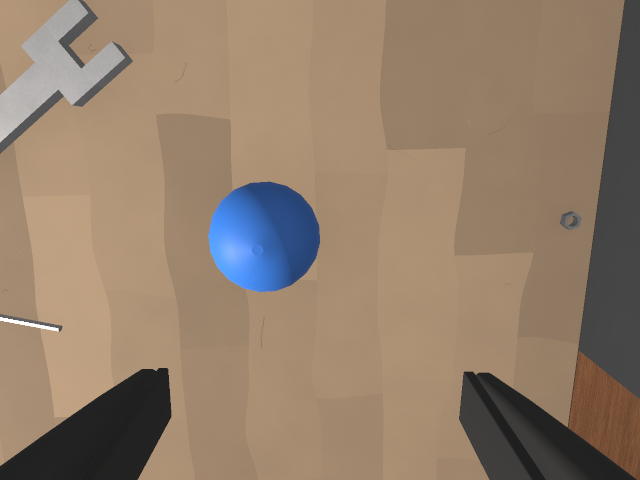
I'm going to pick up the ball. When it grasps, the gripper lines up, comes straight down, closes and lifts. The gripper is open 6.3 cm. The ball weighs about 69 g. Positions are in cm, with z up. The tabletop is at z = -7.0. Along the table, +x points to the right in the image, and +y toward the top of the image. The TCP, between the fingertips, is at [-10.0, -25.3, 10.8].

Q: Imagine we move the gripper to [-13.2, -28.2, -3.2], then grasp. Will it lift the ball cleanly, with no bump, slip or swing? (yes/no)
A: no

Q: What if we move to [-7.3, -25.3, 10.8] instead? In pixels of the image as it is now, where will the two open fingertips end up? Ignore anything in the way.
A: [294, 391] and [583, 394]

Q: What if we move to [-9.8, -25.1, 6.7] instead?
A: [223, 312] and [426, 315]

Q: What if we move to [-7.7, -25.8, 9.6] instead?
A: [281, 385] and [535, 388]

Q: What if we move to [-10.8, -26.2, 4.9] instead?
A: [207, 320] and [383, 322]
